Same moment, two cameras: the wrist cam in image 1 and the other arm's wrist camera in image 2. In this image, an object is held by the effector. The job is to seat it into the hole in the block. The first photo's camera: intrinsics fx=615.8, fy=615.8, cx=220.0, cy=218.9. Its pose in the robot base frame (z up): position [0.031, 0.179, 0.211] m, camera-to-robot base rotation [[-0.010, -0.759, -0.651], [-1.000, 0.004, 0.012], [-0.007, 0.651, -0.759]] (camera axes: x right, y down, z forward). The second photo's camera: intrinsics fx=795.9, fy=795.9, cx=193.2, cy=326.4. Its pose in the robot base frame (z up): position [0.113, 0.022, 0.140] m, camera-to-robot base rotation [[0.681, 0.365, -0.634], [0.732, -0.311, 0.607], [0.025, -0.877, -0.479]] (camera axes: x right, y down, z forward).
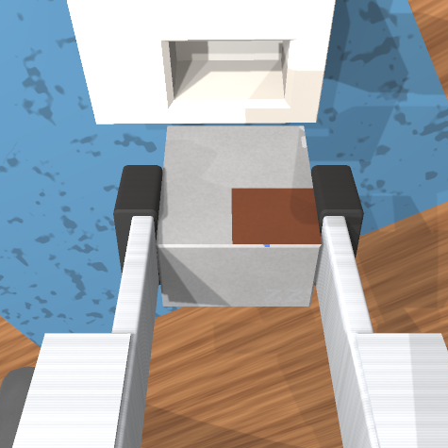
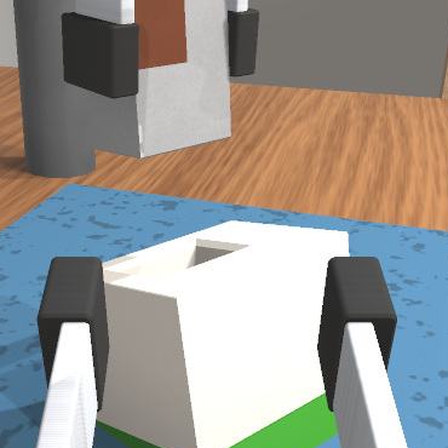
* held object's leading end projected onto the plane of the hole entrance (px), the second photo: (178, 258)
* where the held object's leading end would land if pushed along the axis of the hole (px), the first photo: (233, 71)
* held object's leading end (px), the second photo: (163, 143)
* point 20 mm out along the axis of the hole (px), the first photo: (229, 121)
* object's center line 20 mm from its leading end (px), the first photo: (236, 210)
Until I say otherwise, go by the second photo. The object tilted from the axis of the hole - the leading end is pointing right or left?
left
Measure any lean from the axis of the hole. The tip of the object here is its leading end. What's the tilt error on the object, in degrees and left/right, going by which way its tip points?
4.1° left
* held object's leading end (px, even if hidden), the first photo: (234, 157)
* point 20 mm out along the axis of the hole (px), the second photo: (169, 194)
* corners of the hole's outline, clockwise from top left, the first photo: (168, 45), (290, 44), (284, 103), (173, 104)
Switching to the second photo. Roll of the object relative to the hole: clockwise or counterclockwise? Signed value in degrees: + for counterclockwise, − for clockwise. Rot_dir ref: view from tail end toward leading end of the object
-0.7
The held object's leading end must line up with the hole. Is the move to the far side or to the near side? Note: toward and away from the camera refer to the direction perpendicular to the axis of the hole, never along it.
far side
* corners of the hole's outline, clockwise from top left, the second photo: (111, 268), (194, 240), (243, 246), (158, 276)
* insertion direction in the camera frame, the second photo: [0.12, 0.94, 0.33]
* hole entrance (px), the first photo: (229, 76)
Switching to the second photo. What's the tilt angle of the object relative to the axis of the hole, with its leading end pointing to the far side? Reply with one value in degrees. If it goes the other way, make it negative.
5.5
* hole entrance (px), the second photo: (177, 257)
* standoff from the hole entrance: 35.7 mm
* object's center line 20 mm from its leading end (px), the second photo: (158, 74)
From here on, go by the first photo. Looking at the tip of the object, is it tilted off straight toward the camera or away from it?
Away
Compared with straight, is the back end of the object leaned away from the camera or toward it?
Toward the camera
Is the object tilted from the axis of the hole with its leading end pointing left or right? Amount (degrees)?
left, 0.4°
